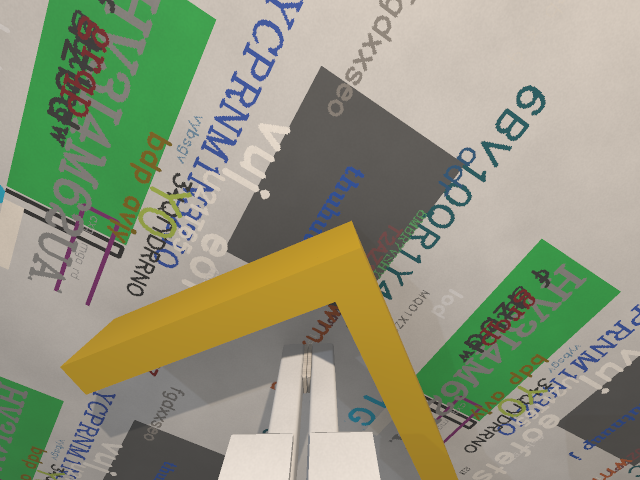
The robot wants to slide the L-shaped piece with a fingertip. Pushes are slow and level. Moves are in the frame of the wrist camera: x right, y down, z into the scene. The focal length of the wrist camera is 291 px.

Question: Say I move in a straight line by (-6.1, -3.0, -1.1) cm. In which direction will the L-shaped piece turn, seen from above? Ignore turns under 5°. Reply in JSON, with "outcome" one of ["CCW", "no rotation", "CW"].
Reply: {"outcome": "CW"}
